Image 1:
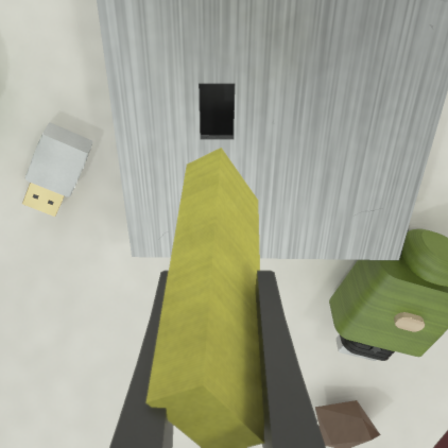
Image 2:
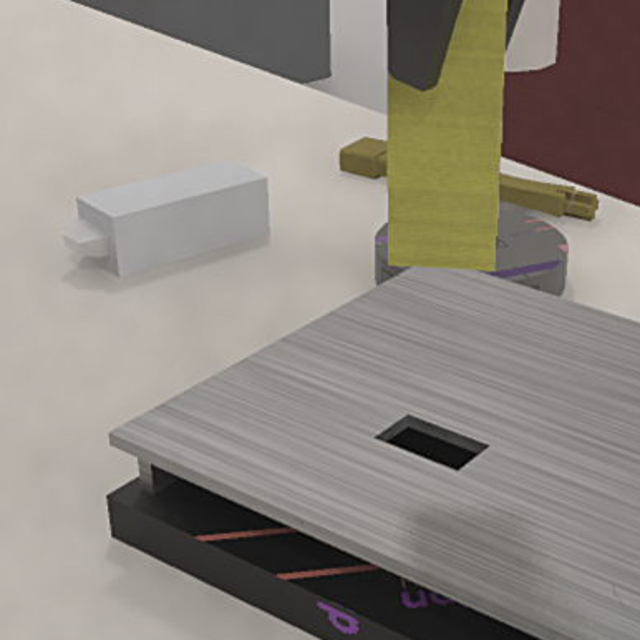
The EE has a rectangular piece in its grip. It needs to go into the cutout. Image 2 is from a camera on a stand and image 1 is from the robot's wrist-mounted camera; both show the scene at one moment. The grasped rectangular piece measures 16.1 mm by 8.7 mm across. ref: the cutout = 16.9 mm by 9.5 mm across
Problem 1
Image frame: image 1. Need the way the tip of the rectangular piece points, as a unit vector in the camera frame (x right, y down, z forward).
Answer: [0.05, -0.61, 0.79]
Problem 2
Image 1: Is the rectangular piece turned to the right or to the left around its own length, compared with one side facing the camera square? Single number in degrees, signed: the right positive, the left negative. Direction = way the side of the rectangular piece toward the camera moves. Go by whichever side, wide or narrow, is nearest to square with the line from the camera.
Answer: -34
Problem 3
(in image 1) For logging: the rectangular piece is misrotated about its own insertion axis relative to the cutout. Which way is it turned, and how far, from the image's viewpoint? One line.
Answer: counterclockwise 31 degrees
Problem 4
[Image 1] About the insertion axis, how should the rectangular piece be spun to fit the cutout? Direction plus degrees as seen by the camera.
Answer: CW 31°
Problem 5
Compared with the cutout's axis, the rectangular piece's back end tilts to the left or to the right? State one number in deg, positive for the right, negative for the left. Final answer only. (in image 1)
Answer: -2
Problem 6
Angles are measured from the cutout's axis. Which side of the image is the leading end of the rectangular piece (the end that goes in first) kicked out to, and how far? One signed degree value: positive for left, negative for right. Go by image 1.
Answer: -2°
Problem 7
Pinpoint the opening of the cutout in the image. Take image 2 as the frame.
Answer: (432, 441)
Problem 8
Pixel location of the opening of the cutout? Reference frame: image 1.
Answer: (216, 112)
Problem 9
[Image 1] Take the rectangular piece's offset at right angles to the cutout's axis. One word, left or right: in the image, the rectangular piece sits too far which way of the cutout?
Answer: right
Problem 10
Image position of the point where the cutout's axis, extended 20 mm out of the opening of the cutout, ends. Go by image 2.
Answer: (434, 333)
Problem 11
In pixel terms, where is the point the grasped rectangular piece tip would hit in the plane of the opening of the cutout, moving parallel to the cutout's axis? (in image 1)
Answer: (224, 112)
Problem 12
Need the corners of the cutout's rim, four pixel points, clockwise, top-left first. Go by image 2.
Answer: (373, 437), (408, 413), (490, 445), (457, 471)
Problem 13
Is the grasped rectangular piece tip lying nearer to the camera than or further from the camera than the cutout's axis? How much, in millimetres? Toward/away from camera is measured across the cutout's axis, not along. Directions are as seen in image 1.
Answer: 0.0 mm
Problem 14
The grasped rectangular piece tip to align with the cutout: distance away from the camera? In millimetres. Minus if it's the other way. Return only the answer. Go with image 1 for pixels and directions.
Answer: 0.0
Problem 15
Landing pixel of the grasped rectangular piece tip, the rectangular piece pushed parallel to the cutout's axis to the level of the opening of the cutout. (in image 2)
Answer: (439, 436)
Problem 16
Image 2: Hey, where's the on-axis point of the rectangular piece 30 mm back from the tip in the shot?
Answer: (447, 64)
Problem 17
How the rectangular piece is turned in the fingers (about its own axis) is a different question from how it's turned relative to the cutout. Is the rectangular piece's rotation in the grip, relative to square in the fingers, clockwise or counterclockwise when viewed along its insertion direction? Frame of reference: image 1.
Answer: Counterclockwise
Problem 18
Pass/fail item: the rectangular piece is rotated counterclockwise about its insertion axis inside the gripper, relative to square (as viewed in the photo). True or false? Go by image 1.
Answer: True
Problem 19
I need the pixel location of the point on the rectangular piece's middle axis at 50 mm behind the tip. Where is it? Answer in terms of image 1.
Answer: (209, 392)
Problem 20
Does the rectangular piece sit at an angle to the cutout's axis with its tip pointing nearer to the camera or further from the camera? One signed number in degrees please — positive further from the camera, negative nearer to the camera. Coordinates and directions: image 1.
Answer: -1
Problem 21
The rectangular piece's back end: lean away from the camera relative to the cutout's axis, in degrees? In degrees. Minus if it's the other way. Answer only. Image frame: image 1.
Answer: 1
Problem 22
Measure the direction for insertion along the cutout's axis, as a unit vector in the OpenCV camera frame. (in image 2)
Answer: [-0.07, 0.88, 0.47]
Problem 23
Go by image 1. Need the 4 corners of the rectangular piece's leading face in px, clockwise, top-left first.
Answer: (186, 164), (221, 147), (258, 200), (224, 214)
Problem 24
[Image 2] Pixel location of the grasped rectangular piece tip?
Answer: (443, 255)
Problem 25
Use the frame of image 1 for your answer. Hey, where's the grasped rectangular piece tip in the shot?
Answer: (223, 182)
